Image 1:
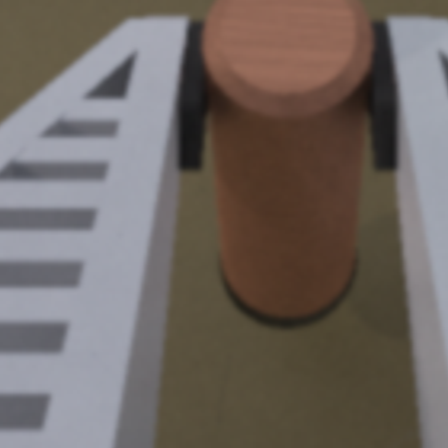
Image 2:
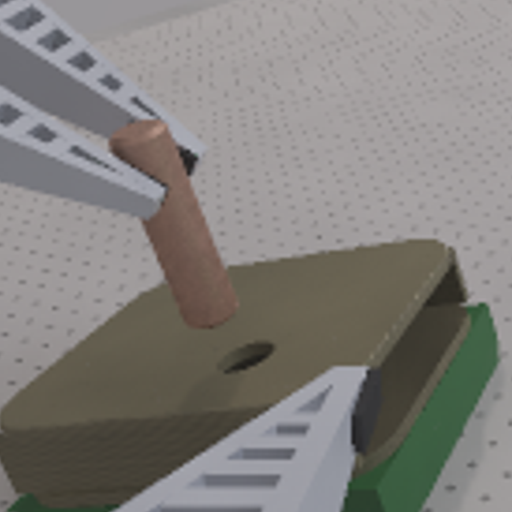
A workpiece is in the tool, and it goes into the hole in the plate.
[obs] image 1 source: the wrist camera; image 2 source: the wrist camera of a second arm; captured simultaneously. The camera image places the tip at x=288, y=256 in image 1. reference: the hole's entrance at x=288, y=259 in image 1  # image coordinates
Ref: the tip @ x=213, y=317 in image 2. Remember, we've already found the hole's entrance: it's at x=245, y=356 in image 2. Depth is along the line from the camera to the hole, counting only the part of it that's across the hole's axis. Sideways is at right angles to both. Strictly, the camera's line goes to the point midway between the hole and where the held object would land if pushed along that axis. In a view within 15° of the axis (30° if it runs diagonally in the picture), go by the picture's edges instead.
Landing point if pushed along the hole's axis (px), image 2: x=231, y=361
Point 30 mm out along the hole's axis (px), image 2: x=199, y=240
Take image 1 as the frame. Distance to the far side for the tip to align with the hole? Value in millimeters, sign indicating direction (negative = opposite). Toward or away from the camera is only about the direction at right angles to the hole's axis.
3
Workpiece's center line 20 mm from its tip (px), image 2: x=182, y=241
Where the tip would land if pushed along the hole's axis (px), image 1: x=299, y=290
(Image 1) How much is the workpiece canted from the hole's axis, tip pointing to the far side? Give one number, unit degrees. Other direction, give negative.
-1
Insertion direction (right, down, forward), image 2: [0.25, 0.90, 0.36]
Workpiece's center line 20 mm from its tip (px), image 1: x=288, y=174
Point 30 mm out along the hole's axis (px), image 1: x=253, y=158
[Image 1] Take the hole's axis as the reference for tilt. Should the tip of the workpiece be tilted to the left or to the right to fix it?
The tip should be tilted to the right.
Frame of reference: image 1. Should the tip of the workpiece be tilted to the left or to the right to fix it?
The tip should be tilted to the right.
